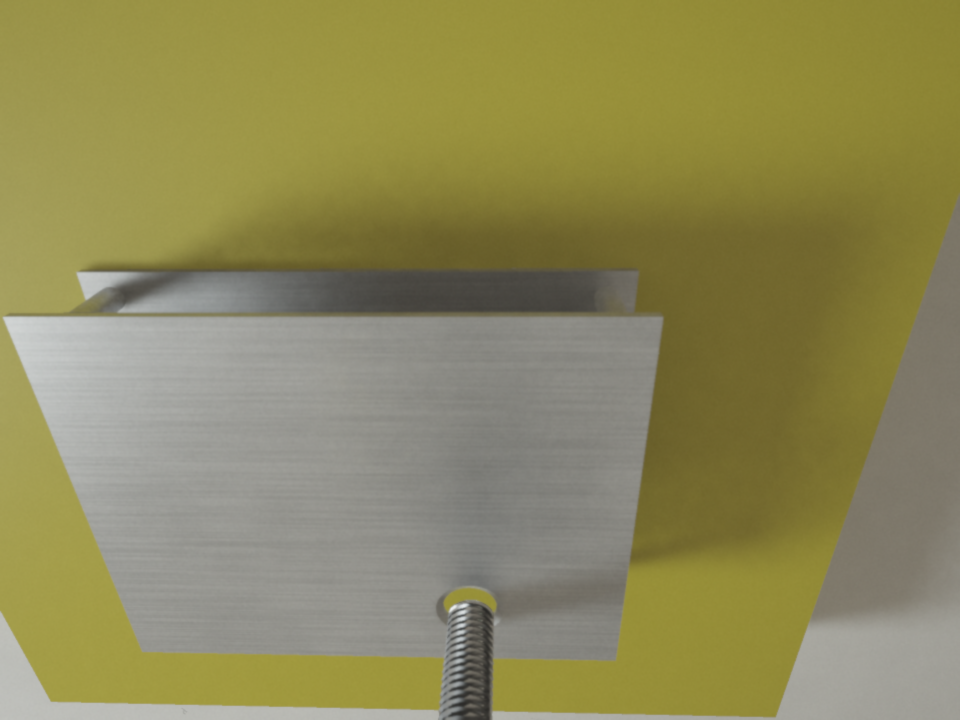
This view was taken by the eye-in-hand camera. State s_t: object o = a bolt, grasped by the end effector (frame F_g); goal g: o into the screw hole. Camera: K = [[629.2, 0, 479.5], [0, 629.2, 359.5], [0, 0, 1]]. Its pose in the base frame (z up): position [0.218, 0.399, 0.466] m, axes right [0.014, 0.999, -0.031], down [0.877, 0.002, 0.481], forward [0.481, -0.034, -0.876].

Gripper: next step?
It's lined up and straight, so slide it straight in.

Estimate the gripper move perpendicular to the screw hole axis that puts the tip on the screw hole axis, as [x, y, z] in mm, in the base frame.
[0.0, -0.4, 0.0]

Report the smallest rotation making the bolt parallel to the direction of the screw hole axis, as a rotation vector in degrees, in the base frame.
[0, 0, 0]
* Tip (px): (471, 614)
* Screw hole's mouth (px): (469, 609)
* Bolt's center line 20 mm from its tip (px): (466, 705)
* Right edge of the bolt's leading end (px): (493, 616)
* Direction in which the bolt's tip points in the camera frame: [0.04, -0.48, 0.88]
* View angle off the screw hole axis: 50.5 degrees
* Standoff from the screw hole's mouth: 1 mm
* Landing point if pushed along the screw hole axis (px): (471, 609)
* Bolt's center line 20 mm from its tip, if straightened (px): (466, 705)
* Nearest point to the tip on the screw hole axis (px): (469, 614)
